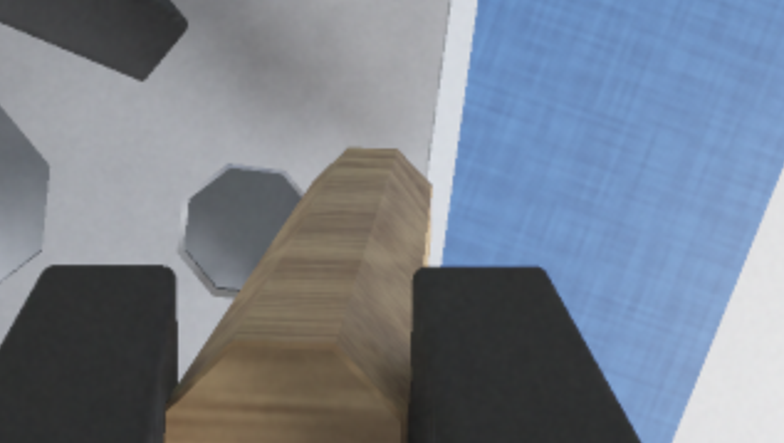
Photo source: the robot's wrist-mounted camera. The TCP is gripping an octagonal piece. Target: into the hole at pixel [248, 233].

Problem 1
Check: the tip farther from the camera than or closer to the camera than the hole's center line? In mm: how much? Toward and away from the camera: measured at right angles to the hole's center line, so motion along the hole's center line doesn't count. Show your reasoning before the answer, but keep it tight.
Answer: Tip at (371, 207), hole at (248, 233)
Gap along the axis ≈ 13.7 mm
Pushed straight in, it lands at (370, 172)
Its miss has a component of 70.3 px closer to the camera
Scale that way ≈ 7.87 px/mm
Offset = 70.3 / 7.87 = 8.9 mm
Final answer: closer, 8.9 mm
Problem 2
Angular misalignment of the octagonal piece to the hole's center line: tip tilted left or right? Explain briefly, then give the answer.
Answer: Tip at (371, 207)
50 mm back along its center line: (340, 298)
If it were straight, that would be at (381, 397)
The difference has a component of 48.1 px left
At about 12.08 px/mm, that's 48.1 / 12.08 = 4.0 mm
Its back end leans asin(4.0 / 50) = 5° that way, so its tip points right
Final answer: right
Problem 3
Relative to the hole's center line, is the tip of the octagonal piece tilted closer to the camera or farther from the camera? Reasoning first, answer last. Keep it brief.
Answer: If it were straight, the octagonal piece would be seen about 18° from end-on
It's seen about 9° from end-on
Its back end leans 18 - 9 = 9° closer to the camera, so its tip points farther from the camera
Final answer: farther
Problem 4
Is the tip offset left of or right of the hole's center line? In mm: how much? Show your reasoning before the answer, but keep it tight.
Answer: Tip at (371, 207), hole at (248, 233)
Gap along the axis ≈ 13.7 mm
Pushed straight in, it lands at (370, 172)
Its miss has a component of 116.5 px right
Scale that way ≈ 8.17 px/mm
Offset = 116.5 / 8.17 = 14.3 mm
Final answer: right, 14.3 mm
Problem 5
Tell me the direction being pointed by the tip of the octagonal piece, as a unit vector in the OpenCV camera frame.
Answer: [0.09, 0.01, 1.00]
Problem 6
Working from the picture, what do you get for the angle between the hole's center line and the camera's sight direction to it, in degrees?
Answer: 19°
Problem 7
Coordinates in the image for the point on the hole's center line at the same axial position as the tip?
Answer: (241, 273)
